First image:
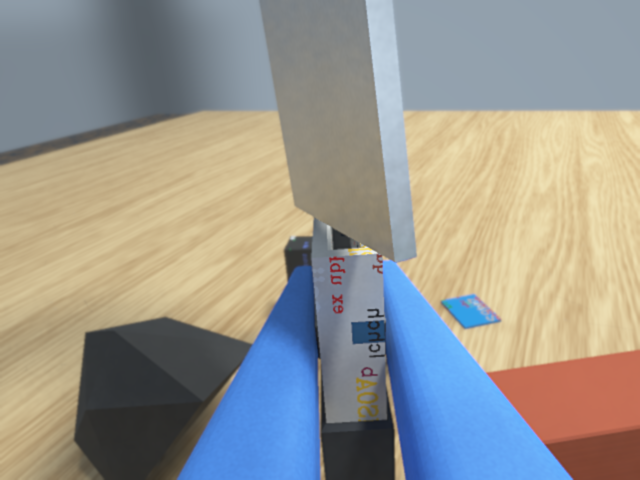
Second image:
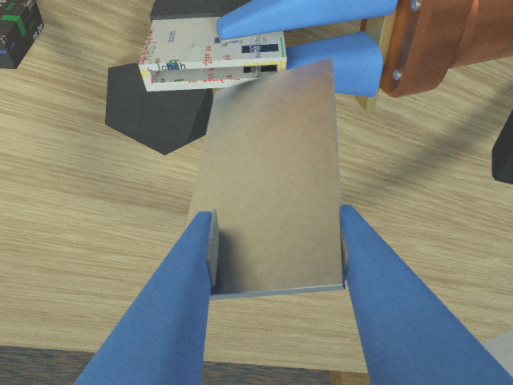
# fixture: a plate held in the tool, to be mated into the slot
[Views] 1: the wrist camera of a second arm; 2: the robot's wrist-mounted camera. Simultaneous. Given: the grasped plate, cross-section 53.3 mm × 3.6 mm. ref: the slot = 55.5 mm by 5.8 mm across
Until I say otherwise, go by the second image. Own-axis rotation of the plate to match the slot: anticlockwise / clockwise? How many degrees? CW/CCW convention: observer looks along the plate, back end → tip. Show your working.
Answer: Across its tip, its midline runs from [217, 93] to [332, 60]
Matched to the slot, that would run from [210, 77] to [333, 78]
So it's rolled about 20° anticlockwise
Answer: 20° clockwise
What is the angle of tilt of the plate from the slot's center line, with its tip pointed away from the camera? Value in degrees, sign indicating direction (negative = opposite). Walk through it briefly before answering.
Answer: Tip at [271, 78]
50 mm back along its center line: [263, 166]
If it were straight, that would be at [277, 159]
The difference has a component of 8.7 px further from the camera
At about 2.03 px/mm, that's 8.7 / 2.03 = 4.3 mm
Its back end leans asin(4.3 / 50) = 5° that way, so its tip points nearer to the camera
Answer: -5
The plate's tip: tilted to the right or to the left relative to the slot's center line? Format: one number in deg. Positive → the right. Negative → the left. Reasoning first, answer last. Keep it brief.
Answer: Tip at [271, 78]
50 mm back along its center line: [263, 166]
If it were straight, that would be at [277, 159]
The difference has a component of 13.8 px to the left
At about 2.82 px/mm, that's 13.8 / 2.82 = 4.9 mm
Its back end leans asin(4.9 / 50) = 6° that way, so its tip points to the right
Answer: 6
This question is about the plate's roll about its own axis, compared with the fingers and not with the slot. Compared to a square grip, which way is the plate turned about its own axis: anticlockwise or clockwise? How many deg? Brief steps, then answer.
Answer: Across its tip, its midline runs from [217, 93] to [332, 60]
Square in the fingers, that would run from [210, 77] to [333, 79]
So it's rolled about 20° anticlockwise
Answer: 20° anticlockwise
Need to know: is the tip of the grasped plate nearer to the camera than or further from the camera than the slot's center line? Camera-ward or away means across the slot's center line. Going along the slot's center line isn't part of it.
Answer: Nearer
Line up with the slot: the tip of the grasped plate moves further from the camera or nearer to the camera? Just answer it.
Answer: Further
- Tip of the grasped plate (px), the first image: [340, 225]
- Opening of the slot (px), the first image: [340, 203]
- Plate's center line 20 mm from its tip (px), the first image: [325, 121]
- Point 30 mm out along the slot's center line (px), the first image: [332, 74]
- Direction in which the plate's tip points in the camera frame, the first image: [0.15, 0.94, 0.30]
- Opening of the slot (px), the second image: [214, 74]
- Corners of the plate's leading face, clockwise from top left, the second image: [215, 90], [331, 56], [333, 64], [219, 96]
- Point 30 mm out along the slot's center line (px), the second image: [210, 118]
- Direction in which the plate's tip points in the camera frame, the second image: [0.07, -0.82, 0.57]
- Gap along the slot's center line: 3.5 mm
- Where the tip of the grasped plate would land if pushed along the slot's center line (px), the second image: [271, 73]
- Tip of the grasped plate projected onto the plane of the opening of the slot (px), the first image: [341, 242]
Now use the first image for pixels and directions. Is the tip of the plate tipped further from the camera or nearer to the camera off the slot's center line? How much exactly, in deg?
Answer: 6° nearer
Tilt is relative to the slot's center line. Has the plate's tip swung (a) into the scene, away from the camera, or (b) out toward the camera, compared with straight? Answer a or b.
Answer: b
